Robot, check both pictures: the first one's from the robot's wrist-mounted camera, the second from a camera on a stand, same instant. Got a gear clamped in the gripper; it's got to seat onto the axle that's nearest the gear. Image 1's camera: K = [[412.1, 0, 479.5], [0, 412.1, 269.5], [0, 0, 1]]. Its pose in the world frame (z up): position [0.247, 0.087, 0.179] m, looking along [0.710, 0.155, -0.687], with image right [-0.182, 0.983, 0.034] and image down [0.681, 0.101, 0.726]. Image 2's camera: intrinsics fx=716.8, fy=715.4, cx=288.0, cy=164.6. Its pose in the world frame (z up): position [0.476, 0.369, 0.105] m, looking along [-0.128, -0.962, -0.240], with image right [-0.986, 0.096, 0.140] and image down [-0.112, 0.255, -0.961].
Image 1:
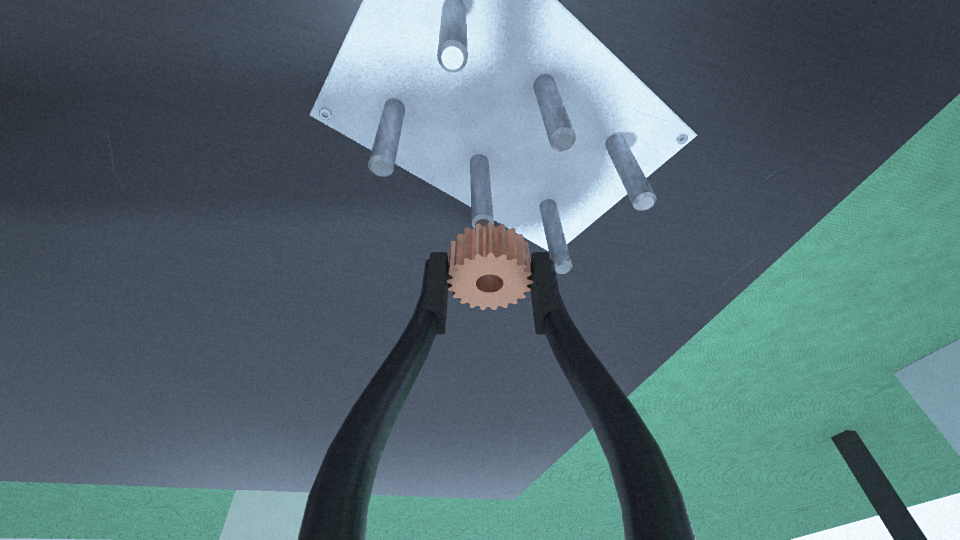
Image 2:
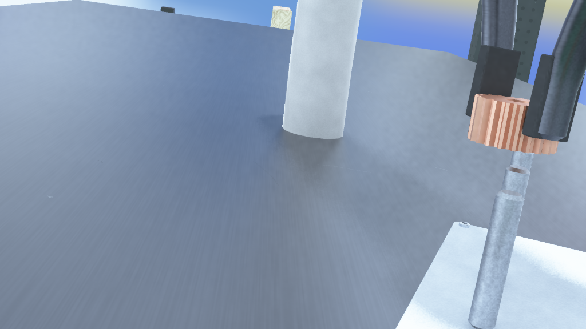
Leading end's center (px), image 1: [489, 253]
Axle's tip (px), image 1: [482, 225]
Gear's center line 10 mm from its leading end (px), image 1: [489, 271]
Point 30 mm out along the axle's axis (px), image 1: [486, 279]
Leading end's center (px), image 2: [511, 144]
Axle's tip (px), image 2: [518, 167]
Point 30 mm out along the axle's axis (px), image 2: [536, 90]
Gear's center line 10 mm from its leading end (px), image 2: [516, 118]
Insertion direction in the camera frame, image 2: [-0.14, 0.96, 0.24]
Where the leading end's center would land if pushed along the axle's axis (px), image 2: [505, 167]
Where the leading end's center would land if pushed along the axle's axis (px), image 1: [488, 238]

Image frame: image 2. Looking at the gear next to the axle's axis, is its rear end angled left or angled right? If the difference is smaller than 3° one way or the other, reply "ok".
ok

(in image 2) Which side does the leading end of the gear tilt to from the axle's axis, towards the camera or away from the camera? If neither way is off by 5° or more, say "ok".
ok

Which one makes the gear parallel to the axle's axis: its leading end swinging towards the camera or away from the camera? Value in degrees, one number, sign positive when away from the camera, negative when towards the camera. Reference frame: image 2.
1

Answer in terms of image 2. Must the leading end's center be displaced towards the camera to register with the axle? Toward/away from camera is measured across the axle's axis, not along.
No

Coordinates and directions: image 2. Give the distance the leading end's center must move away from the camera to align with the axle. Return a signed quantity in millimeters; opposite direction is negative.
5.9
